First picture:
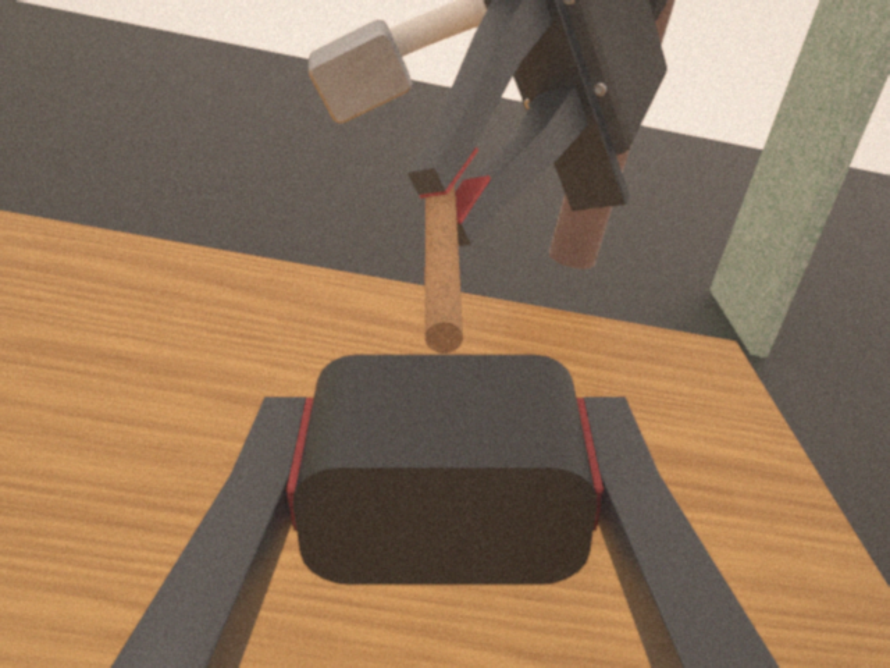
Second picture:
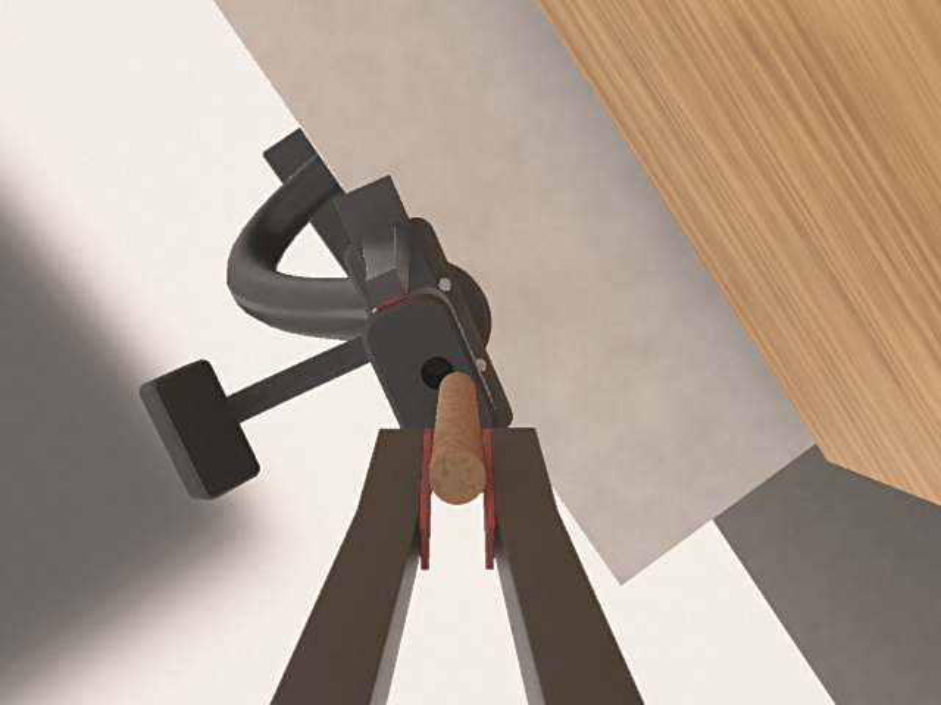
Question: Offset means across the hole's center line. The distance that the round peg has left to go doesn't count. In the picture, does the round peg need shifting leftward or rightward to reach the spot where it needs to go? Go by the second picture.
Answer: It needs shifting leftward.
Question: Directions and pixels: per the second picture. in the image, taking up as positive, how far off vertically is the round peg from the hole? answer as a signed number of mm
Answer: +1.1 mm
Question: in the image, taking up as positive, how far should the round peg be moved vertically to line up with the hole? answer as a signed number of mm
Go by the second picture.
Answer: -1.1 mm
